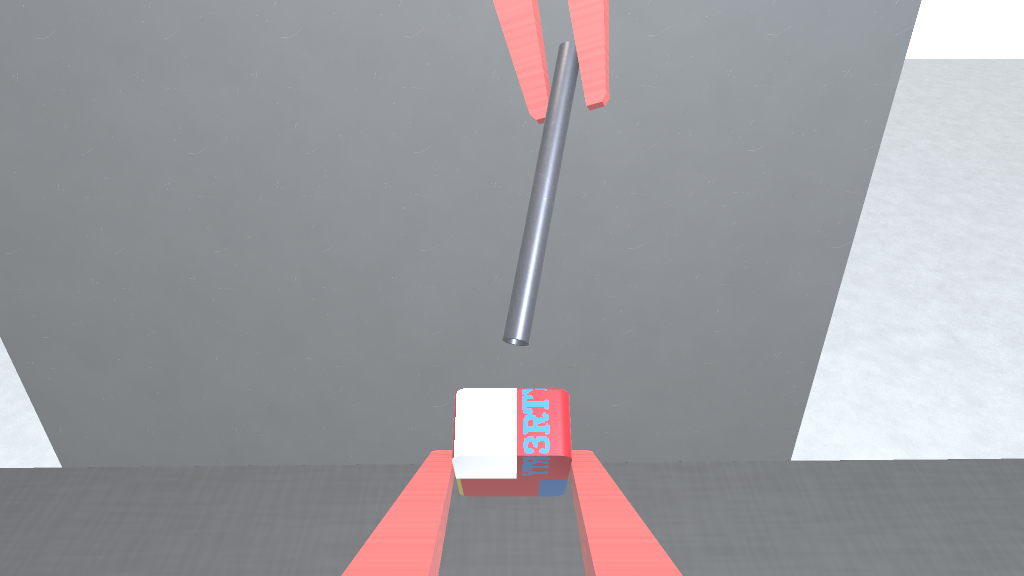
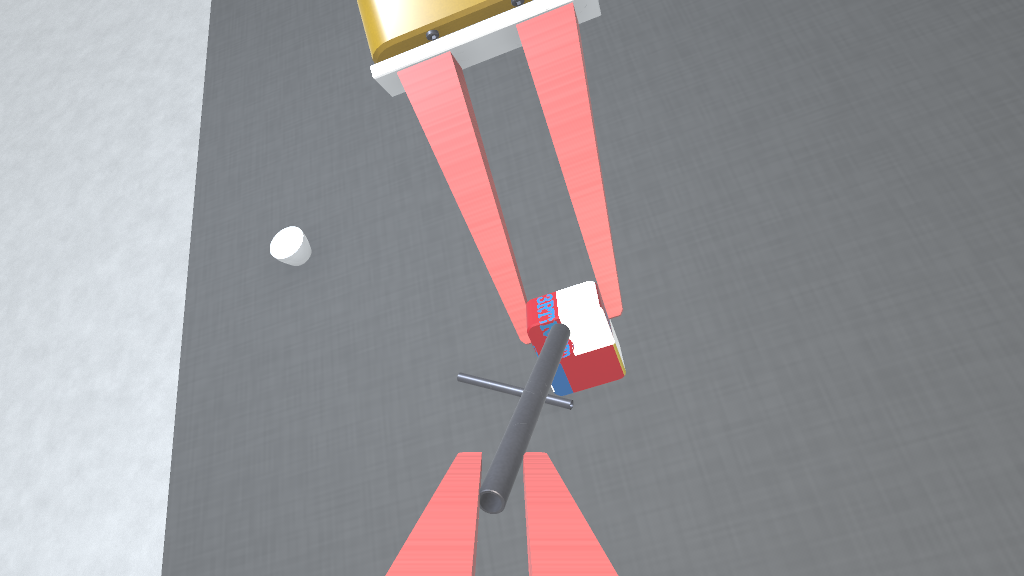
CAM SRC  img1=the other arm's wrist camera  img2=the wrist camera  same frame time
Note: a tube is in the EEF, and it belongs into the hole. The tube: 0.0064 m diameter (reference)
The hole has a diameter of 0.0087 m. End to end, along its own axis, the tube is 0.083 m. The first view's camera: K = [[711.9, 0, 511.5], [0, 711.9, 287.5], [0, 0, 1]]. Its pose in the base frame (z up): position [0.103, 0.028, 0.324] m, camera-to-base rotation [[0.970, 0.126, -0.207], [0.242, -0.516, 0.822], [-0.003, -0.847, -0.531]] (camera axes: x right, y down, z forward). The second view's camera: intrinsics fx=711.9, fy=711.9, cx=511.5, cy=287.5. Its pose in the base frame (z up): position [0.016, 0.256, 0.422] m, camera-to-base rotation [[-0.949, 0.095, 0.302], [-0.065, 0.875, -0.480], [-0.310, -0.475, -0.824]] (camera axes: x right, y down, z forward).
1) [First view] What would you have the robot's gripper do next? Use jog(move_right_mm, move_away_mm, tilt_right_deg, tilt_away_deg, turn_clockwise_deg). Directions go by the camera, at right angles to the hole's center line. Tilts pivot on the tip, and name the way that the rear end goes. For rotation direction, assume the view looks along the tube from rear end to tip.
jog(3.3, 13.7, -11, 13, 0)
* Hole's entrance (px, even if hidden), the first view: (529, 407)
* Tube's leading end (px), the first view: (515, 342)
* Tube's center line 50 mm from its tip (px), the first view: (550, 155)
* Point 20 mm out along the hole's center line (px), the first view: (528, 334)
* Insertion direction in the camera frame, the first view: [0.00, 0.86, -0.52]
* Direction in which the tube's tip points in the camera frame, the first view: [-0.18, 0.93, -0.31]
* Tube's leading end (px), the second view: (560, 332)
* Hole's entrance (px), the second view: (561, 347)
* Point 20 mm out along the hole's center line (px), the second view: (565, 385)
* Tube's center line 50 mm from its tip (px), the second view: (525, 418)
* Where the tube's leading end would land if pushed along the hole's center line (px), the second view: (558, 313)
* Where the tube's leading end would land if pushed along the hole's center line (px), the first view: (515, 384)
